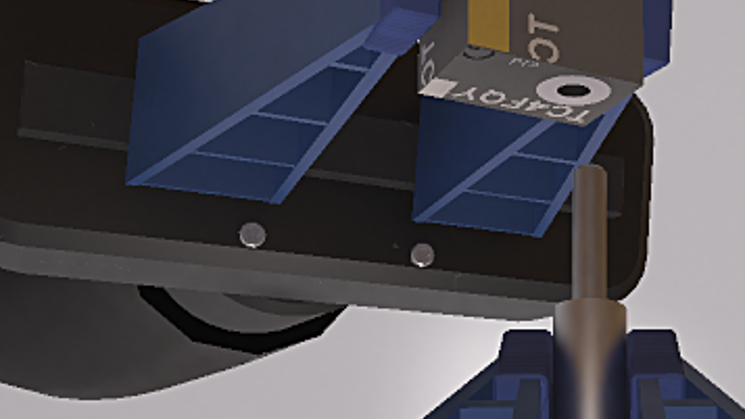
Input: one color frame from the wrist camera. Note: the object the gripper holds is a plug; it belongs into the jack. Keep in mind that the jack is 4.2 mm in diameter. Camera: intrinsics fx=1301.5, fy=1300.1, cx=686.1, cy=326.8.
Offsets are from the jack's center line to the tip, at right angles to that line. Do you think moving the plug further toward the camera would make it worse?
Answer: Yes
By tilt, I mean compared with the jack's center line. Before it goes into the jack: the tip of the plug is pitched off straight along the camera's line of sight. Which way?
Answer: Away from the lens
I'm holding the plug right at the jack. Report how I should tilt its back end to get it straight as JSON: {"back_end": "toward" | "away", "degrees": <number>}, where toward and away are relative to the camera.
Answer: {"back_end": "away", "degrees": 3.4}
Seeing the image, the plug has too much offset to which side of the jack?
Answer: The right
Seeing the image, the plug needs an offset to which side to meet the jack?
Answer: The left
